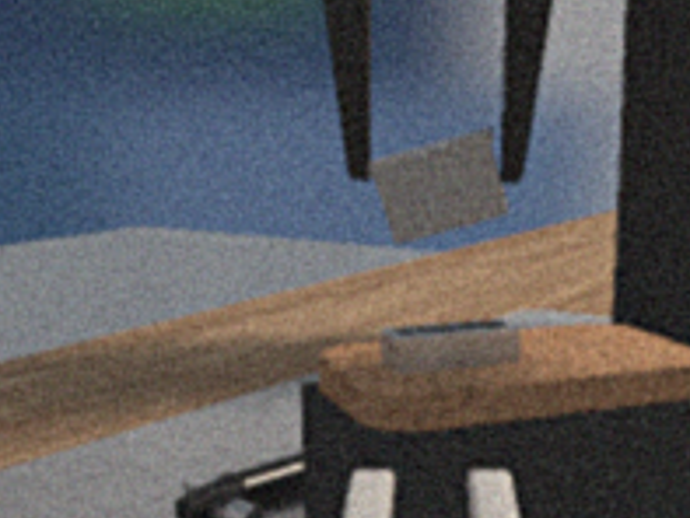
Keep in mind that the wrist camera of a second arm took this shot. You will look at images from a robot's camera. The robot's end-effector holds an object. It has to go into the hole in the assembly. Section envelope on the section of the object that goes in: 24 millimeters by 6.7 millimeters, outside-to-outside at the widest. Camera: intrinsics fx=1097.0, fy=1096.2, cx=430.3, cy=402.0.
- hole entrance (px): (450, 327)
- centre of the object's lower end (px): (452, 225)
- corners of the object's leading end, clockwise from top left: (397, 236), (508, 205), (509, 214), (394, 245)
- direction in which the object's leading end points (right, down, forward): [0.28, 0.88, 0.38]
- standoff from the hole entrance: 20.5 mm
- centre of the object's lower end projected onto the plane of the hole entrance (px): (451, 324)

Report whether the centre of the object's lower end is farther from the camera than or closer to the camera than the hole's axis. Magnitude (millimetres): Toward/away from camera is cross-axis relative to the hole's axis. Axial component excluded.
Unclear from this view: somewhere between 3.0 mm closer and 12.0 mm farther. A closer look or another angle would help.

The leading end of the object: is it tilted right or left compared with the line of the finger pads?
right

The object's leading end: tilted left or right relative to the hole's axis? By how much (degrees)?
right, 17°

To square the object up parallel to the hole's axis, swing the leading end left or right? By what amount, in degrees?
left, 17°

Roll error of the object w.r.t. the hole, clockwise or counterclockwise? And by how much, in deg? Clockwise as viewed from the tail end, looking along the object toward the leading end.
clockwise, 27°

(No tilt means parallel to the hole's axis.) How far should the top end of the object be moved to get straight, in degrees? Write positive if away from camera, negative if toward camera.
+8°
